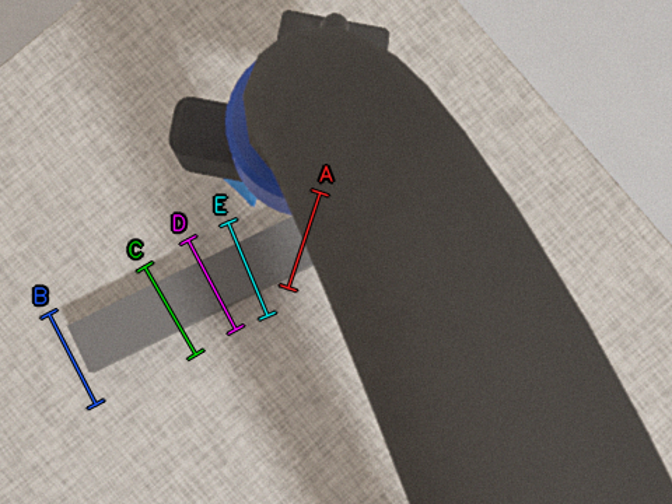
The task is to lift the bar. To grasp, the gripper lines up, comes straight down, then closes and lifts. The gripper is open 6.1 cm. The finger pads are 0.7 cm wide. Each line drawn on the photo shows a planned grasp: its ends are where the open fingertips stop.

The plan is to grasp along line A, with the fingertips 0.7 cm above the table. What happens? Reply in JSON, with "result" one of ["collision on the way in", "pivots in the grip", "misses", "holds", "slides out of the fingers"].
{"result": "slides out of the fingers"}
